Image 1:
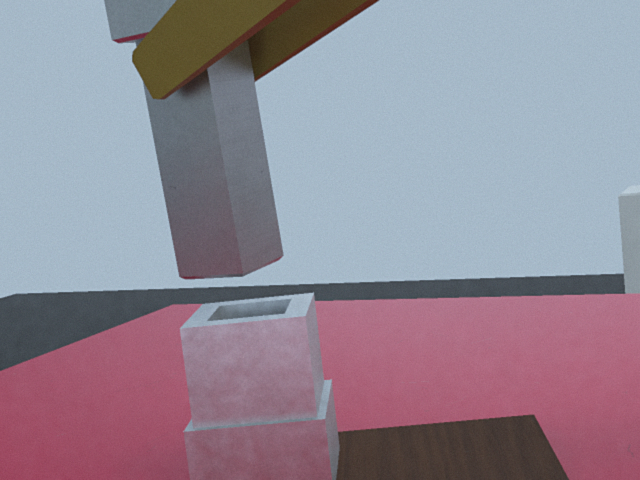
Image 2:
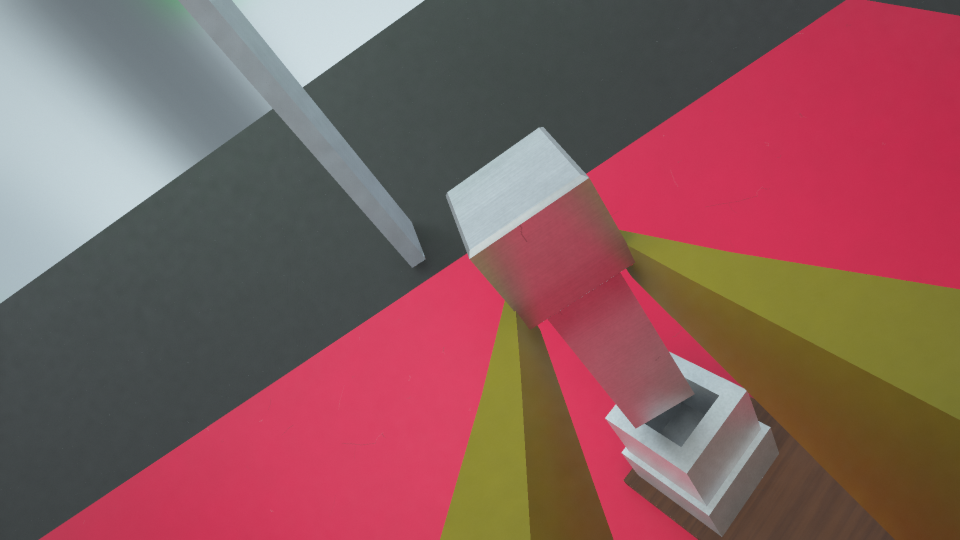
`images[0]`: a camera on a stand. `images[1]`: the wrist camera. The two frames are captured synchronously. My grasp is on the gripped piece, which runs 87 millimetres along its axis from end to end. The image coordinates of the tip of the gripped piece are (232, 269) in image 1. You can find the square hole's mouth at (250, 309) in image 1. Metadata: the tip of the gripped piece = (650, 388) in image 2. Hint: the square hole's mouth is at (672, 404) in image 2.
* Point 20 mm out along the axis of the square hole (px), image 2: (654, 371)
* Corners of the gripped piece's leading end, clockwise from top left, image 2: (613, 382), (661, 353), (690, 395), (638, 425)
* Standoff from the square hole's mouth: 11.2 mm
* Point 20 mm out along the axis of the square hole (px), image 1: (241, 233)
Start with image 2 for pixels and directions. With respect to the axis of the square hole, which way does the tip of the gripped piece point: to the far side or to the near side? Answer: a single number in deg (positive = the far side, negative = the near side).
-1
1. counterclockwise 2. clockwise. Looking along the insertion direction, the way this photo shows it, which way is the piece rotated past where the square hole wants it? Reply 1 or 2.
2
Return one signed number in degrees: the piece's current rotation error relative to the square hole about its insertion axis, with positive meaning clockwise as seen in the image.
25
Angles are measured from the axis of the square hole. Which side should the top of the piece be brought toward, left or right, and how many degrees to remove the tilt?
Right, 3°
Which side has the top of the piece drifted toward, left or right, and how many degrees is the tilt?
Left, 3°
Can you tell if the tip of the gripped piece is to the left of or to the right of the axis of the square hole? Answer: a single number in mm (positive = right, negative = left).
-3.5
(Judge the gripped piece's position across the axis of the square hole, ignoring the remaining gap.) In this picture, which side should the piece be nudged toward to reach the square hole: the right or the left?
It should be nudged toward the right.
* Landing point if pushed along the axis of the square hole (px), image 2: (660, 406)
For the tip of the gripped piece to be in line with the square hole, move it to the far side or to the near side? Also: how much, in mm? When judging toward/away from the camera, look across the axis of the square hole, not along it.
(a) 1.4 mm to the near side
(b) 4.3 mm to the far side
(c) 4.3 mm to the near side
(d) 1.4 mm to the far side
a
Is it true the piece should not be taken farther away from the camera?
Yes
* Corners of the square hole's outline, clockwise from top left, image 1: (219, 305), (291, 298), (284, 313), (206, 321)
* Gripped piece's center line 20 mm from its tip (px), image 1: (219, 193)
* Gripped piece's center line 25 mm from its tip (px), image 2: (618, 343)
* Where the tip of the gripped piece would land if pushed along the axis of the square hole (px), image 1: (238, 312)
